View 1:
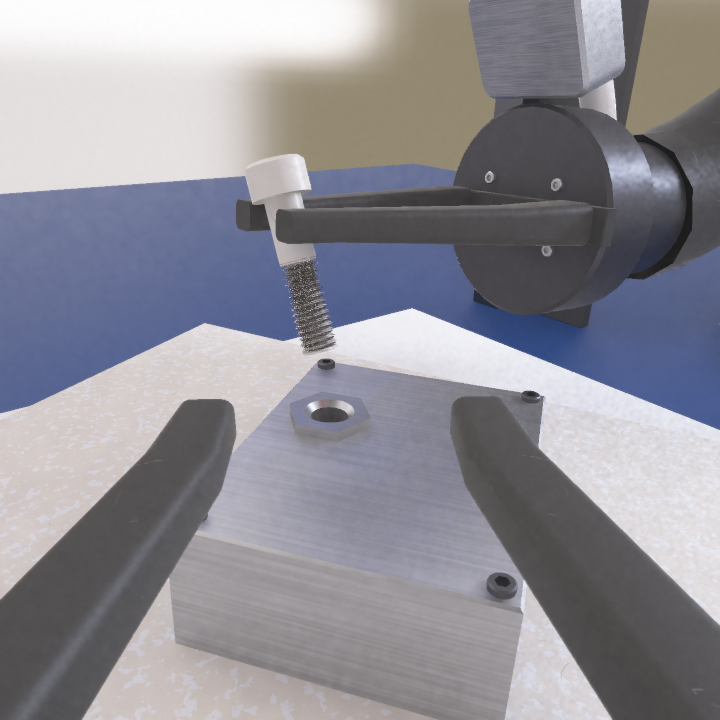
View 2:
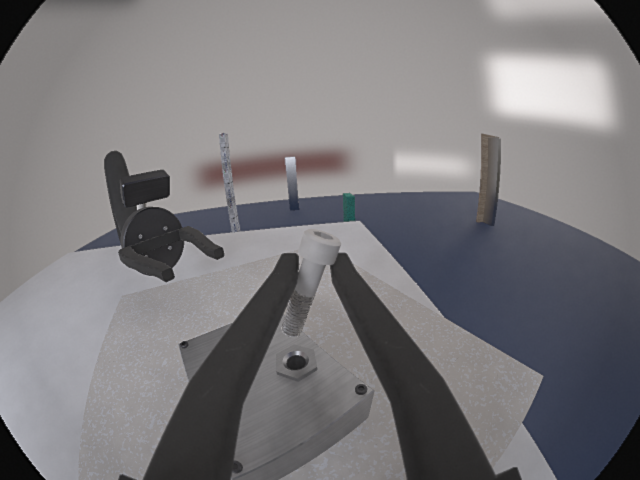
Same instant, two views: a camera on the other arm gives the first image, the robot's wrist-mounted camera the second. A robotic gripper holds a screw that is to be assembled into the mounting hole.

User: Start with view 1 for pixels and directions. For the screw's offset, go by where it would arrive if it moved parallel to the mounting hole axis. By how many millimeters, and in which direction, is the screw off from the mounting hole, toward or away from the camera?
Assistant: 2.3 mm toward the camera
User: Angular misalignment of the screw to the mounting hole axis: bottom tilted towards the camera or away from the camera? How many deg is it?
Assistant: towards, 16°
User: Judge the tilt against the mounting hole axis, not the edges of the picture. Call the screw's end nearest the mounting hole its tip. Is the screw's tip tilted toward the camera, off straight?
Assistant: Yes.
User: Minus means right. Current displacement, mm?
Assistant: 3.4 mm
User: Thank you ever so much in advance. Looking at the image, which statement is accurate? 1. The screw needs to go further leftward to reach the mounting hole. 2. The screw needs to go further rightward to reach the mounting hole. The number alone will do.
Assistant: 2
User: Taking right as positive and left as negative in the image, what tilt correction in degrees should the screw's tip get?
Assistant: -15°
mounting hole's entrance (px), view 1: [329, 410]
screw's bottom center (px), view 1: [320, 350]
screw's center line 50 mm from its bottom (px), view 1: [281, 193]
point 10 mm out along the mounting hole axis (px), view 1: [330, 383]
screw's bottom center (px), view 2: [291, 330]
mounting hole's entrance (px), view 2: [295, 360]
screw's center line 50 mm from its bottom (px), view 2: [317, 253]
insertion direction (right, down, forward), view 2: [0.06, 0.93, 0.36]
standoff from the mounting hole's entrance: 22.6 mm
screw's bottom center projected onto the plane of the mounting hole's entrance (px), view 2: [295, 355]
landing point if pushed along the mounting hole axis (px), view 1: [319, 413]
